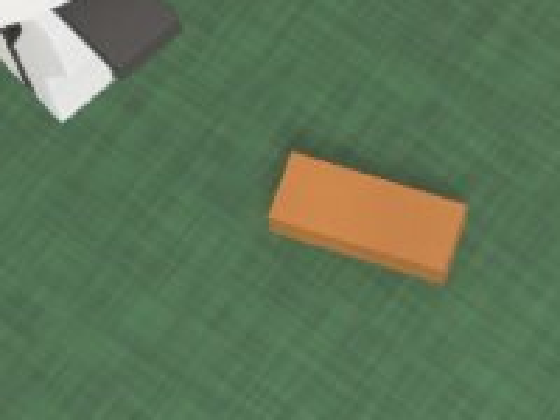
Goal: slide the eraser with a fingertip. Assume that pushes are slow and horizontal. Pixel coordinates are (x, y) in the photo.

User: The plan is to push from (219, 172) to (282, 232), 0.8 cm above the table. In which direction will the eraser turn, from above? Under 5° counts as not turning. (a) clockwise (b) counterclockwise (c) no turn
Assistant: b
